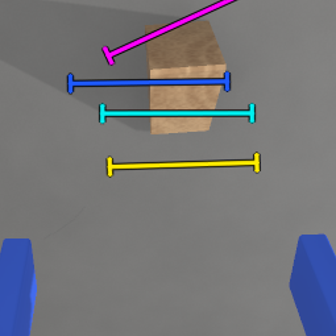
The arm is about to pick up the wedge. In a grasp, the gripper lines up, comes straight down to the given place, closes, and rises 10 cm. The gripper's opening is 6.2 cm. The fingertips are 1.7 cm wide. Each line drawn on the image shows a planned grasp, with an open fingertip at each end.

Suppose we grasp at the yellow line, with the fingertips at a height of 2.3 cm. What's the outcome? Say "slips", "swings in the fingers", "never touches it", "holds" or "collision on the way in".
never touches it
